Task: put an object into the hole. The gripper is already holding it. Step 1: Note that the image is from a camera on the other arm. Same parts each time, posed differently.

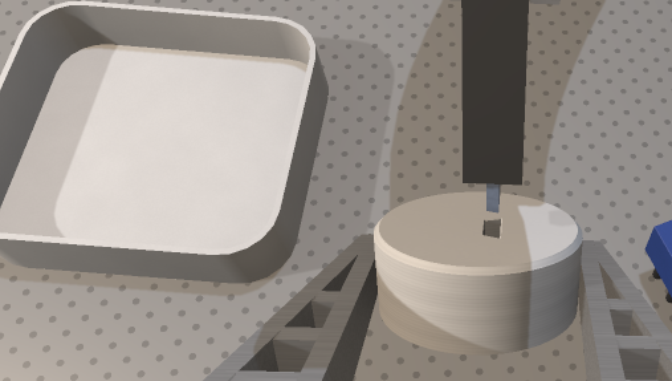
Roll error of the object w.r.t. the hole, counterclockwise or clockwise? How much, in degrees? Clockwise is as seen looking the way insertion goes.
0°
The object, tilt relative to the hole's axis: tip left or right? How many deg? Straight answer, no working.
0°
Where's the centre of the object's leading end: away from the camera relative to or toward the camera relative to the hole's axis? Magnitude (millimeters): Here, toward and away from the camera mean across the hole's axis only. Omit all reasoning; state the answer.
0 mm
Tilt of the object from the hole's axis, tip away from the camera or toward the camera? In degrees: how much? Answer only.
0°
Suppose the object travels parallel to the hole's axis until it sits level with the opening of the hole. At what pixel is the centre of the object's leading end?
(492, 227)

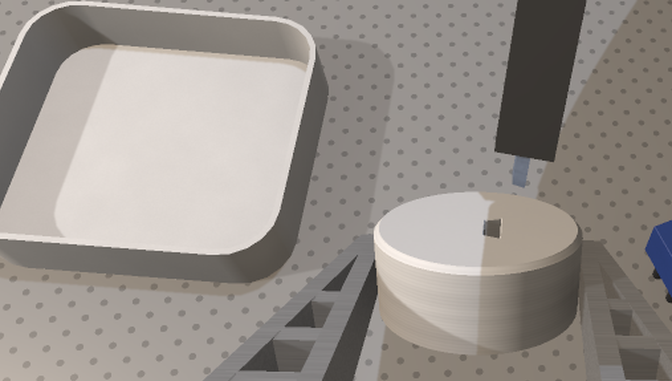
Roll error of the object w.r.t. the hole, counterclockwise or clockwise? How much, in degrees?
0°
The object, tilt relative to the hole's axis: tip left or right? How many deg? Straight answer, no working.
Left, 8°
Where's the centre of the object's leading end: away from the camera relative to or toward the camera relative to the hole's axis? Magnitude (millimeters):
0 mm
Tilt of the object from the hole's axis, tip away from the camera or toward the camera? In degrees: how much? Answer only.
0°
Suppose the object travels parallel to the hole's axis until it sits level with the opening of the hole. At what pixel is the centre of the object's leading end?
(516, 228)

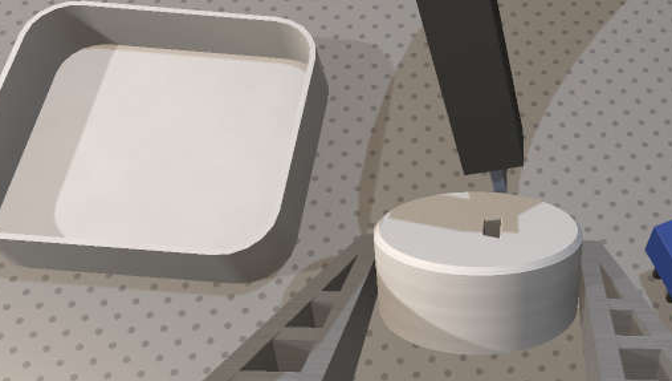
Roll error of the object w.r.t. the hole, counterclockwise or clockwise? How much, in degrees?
Clockwise, 1°
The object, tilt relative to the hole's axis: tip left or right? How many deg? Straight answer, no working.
Right, 12°
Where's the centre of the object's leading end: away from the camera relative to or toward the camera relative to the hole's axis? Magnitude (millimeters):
0 mm
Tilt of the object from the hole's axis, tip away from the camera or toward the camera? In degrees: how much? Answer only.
Away, 14°
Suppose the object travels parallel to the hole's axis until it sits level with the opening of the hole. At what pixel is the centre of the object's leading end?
(500, 227)

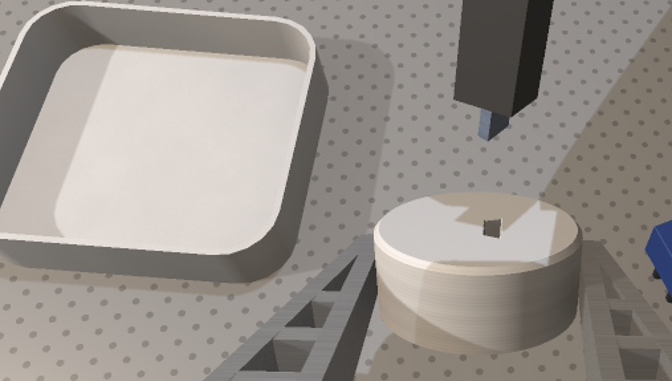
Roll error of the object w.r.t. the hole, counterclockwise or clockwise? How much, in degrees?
Clockwise, 22°
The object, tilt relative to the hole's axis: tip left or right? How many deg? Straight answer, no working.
Left, 7°
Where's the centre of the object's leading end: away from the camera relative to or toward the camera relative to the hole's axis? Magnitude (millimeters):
Toward, 2 mm
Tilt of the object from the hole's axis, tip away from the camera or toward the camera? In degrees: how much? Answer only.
Away, 8°
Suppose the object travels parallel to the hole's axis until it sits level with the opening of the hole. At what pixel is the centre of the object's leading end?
(491, 231)

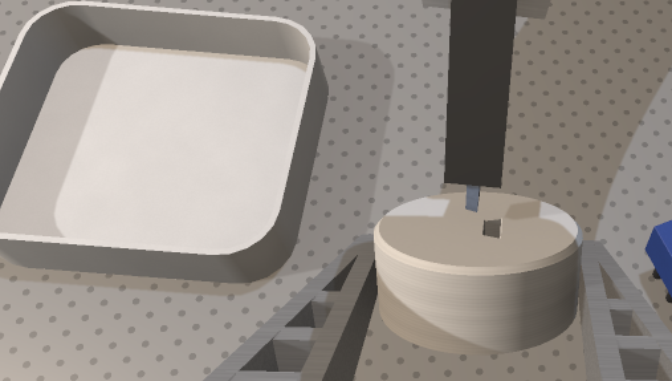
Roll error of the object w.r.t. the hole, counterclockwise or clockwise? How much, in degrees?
0°
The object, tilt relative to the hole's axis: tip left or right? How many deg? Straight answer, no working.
Left, 4°
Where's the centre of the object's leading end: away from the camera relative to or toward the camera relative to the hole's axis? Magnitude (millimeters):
Away, 5 mm
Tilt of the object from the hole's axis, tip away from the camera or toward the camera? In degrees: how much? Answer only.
Away, 4°
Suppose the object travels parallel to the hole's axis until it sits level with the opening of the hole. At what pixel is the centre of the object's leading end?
(472, 217)

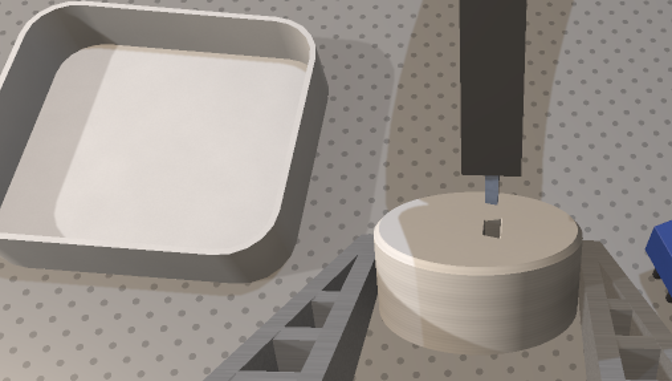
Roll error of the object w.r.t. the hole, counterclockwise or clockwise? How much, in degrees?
0°
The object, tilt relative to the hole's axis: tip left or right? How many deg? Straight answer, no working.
0°
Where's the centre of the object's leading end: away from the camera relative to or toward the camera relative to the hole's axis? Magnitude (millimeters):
0 mm
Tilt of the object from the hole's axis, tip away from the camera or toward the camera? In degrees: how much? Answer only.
0°
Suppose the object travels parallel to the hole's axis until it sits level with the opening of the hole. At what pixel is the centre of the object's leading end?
(491, 227)
